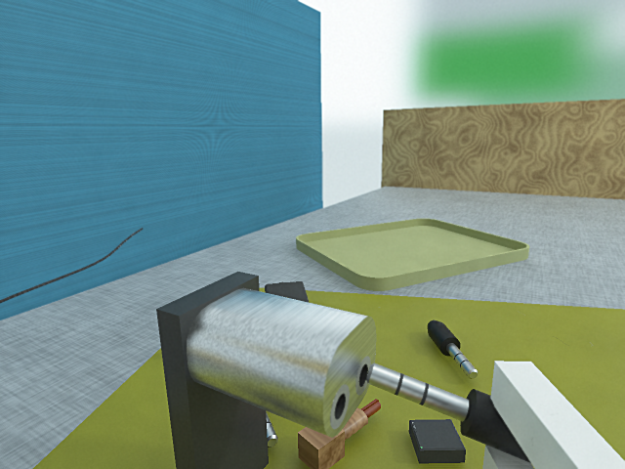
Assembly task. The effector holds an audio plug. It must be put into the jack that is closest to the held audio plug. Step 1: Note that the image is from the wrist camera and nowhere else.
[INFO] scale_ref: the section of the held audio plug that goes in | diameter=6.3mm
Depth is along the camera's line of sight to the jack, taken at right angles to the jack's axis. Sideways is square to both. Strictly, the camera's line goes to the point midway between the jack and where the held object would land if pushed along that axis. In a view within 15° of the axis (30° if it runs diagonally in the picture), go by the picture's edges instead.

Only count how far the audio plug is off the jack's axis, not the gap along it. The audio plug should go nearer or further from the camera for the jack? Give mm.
Further, 1.5 mm.

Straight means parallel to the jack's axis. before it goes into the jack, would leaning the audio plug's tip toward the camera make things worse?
yes

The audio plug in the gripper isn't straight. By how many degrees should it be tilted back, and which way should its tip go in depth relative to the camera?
19°, tip away from the camera

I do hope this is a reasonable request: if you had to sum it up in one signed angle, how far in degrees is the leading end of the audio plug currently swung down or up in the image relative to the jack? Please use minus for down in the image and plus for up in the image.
+5°

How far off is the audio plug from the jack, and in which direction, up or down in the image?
1.4 mm up

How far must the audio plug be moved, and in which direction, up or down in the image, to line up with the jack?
1.4 mm down

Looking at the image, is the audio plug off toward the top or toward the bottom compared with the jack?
It's off toward the top of the image.
